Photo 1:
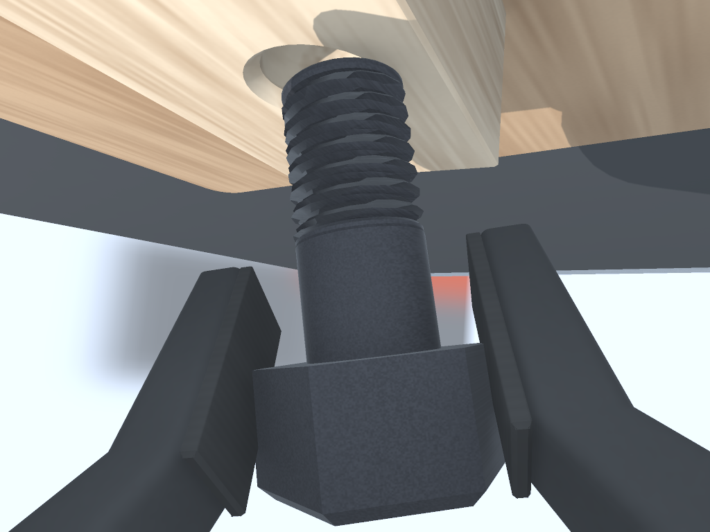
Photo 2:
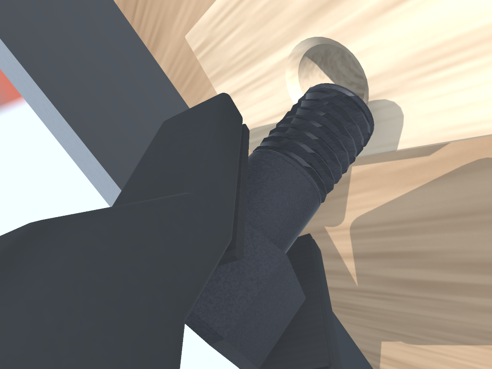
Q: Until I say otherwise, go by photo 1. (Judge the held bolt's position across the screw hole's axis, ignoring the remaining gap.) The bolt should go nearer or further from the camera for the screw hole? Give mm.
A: Further, 5.7 mm.

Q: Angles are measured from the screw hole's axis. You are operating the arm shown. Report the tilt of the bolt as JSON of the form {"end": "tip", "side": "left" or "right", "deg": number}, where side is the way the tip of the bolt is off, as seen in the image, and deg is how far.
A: {"end": "tip", "side": "left", "deg": 11.3}

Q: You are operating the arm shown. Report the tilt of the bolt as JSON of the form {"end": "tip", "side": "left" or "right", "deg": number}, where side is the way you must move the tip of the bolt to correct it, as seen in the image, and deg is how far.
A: {"end": "tip", "side": "right", "deg": 11.3}

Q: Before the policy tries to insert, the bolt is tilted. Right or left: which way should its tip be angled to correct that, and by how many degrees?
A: Right, 11.3 degrees

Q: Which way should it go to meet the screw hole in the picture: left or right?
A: Left

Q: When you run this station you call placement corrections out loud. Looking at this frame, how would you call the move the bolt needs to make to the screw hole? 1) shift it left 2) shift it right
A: 1

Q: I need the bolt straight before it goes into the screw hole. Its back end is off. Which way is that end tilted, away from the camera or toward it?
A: Toward the camera.

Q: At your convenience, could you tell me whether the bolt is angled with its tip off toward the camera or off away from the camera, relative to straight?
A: Away
